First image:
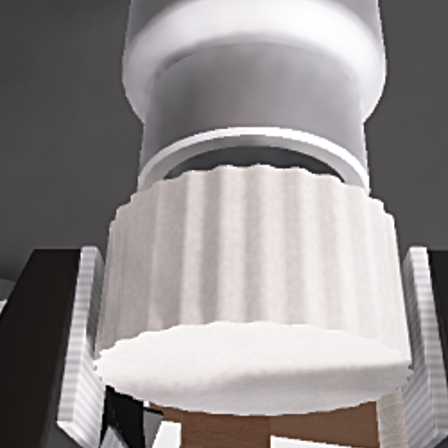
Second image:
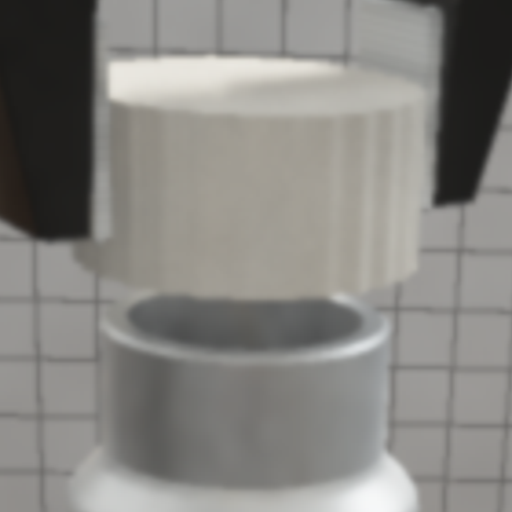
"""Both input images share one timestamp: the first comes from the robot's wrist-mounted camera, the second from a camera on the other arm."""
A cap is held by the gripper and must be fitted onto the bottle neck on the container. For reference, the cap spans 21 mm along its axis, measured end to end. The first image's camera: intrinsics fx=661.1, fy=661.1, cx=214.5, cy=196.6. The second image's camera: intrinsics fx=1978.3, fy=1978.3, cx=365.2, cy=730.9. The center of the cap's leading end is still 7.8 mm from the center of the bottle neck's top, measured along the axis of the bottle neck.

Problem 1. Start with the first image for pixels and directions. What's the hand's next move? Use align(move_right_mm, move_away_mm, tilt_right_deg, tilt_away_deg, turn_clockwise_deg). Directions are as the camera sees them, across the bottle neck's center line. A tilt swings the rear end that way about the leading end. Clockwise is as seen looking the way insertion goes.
align(0.2, 0.0, 0, 0, 0)
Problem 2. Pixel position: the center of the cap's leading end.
(251,243)
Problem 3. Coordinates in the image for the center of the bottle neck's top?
(252,200)
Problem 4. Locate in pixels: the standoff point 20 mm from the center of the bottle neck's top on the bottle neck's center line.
(252,317)
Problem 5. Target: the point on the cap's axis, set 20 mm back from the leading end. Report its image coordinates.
(251,370)
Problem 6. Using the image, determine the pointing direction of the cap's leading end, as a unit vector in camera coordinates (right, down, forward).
[0.03, -0.85, 0.52]
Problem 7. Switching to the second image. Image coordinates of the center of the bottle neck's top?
(245,316)
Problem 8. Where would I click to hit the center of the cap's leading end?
(245,256)
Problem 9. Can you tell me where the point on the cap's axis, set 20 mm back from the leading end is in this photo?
(247,93)
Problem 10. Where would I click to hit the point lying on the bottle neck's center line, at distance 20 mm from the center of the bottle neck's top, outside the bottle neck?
(247,158)
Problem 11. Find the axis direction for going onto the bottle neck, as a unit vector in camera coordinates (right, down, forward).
[-0.04, 0.89, 0.45]
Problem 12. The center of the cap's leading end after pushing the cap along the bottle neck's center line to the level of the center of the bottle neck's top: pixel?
(244,316)
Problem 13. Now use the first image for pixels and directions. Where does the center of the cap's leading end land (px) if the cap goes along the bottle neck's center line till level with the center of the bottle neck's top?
(251,200)
